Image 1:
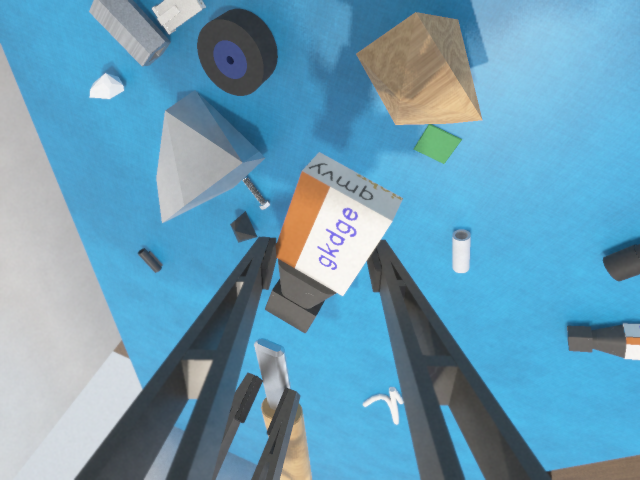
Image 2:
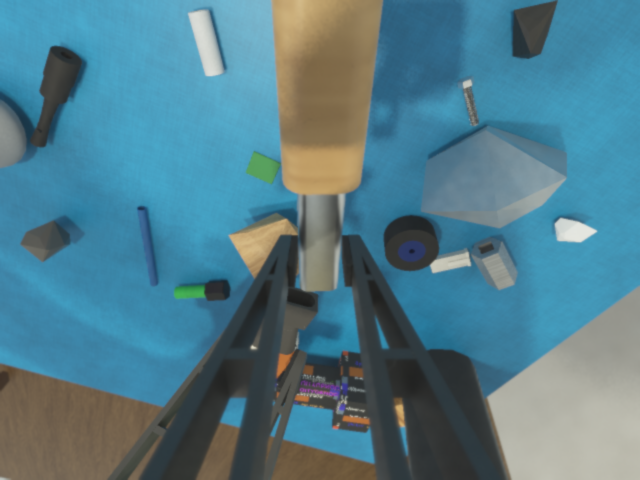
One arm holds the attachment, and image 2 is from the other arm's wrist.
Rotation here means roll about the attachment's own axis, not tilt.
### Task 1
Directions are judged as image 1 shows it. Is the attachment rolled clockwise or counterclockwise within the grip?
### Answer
Clockwise

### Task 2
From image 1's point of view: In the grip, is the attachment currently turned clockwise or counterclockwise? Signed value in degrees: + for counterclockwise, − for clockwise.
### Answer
-23

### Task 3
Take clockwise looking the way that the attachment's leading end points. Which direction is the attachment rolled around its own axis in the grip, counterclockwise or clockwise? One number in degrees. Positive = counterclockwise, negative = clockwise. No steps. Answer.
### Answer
-23

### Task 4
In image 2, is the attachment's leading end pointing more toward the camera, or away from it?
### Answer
Toward
